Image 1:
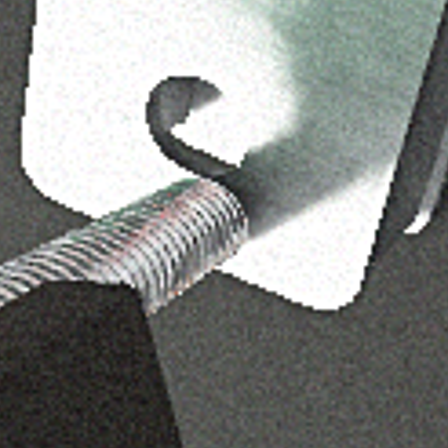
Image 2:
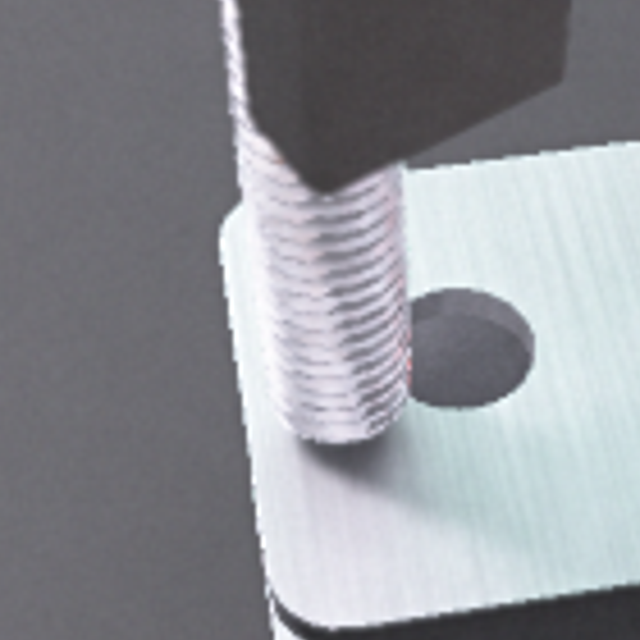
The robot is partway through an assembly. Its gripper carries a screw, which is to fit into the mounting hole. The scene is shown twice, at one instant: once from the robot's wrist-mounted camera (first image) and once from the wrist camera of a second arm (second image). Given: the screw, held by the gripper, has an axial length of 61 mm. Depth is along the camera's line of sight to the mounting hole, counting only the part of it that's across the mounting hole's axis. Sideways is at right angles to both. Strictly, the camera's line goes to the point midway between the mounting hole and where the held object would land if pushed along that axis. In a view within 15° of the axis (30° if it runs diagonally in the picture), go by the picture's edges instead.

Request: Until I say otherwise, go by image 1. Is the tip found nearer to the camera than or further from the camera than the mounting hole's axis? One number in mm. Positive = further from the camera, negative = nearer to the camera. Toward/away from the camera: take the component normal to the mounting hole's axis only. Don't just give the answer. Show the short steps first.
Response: Image 1: tip at (205, 218), mounting hole at (196, 126)
Image 2: tip at (340, 388), mounting hole at (457, 347)
Let g be the gap along the axis, d the offset away from image 1's camera, and s the offset downward in image 1
s ≈ 10.3 mm
In image 1 it looks 5.3 mm out along the axis: 0.52 g + 0.86 d - 0.05 s = 5.3
In image 2 it looks -9.5 mm across the axis (right is positive): -0.87 d - 0.49 s = -9.5
Solving: g = 2.7 mm, d = 5.1 mm
=> +5.1

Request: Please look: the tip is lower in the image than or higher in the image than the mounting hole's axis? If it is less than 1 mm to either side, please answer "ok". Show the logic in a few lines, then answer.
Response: Tip at (205, 218), mounting hole at (196, 126)
Gap along the axis ≈ 2.8 mm
Pushed straight in, it lands at (215, 212)
Its miss has a component of 86.1 px toward the bottom of the picture
Scale that way ≈ 8.34 px/mm
Offset = 86.1 / 8.34 = 10.3 mm
=> lower

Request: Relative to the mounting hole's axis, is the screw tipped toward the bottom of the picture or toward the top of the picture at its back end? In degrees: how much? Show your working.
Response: Tip at (205, 218)
20 mm back along its center line: (118, 269)
If it were straight, that would be at (121, 269)
The difference has a component of 1.6 px toward the top of the picture
At about 9.46 px/mm, that's 1.6 / 9.46 = 0.2 mm
Its back end leans asin(0.2 / 20) = 1° that way, so its tip points toward the bottom of the picture
=> up, 1 degree
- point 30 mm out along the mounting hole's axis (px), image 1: (53, 188)
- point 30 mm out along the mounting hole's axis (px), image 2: (458, 92)
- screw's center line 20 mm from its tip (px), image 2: (326, 221)
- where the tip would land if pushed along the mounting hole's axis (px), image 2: (341, 408)

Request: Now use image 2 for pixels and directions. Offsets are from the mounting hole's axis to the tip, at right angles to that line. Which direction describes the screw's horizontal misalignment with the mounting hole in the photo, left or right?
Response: Left

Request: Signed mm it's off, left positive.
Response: 9.8 mm
